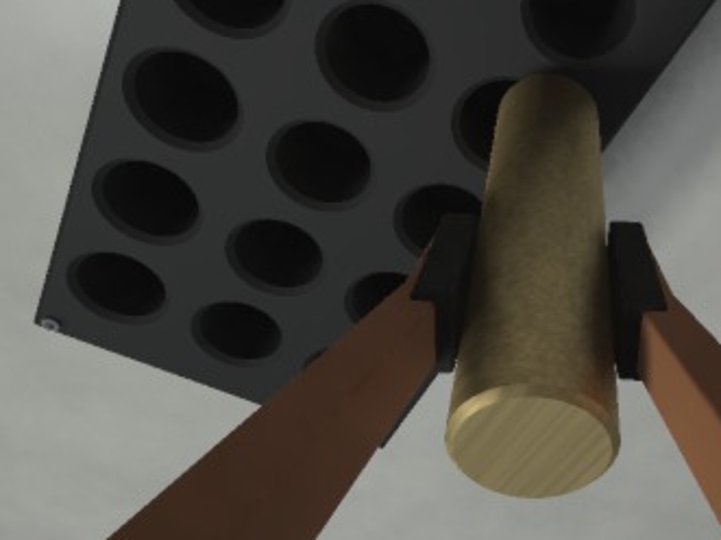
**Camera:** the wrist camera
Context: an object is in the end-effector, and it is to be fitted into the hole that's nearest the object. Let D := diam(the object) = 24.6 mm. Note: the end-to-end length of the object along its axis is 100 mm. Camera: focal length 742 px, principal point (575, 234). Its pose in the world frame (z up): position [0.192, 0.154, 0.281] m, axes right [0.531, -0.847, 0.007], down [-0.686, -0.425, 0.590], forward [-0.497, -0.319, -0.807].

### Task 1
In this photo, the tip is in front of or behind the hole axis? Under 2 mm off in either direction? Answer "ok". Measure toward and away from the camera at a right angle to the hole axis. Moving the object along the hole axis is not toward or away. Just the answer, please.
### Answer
in front
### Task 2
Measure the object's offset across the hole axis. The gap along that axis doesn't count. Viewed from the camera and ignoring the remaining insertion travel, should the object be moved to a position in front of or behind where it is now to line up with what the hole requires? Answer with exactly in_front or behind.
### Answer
behind
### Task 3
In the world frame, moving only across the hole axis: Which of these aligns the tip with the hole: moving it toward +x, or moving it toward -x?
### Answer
-x
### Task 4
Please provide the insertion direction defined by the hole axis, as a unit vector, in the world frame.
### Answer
[0.00, 0.00, -1.00]
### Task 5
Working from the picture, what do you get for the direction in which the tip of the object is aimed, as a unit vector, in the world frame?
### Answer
[0.00, 0.00, -1.00]
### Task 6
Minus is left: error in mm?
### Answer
9.9 mm
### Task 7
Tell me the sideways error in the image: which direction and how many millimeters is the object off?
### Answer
Right, 9.9 mm
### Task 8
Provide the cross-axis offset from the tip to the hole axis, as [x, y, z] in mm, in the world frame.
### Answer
[-9.1, 6.6, 0.0]
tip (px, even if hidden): (548, 117)
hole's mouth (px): (507, 128)
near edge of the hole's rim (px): (511, 83)
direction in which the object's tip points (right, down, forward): [-0.01, -0.59, 0.81]
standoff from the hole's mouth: 2.4 mm
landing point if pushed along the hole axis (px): (548, 113)
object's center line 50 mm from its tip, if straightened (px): (542, 237)
